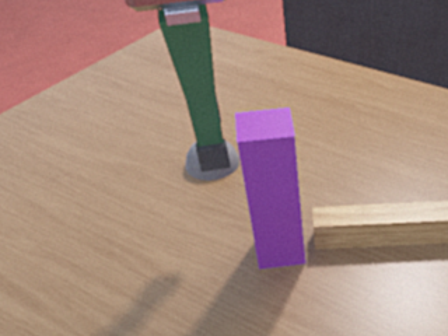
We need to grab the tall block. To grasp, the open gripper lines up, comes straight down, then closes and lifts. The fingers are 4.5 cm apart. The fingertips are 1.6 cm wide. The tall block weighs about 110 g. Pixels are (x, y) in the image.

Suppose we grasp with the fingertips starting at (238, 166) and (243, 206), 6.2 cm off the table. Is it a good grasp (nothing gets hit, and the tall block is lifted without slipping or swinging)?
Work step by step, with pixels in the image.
Way in: clear.
The fingers overlap it by 4.3 cm from their tips.
Width at the pads: 3.2 cm
Once gripped, the pads press on it head-on.
Weight: about 110 g
Center of mass: (273, 194), 1.7 cm horizontally from the middle of where it's gripped
The pads can hold that.
Answer: Yes.
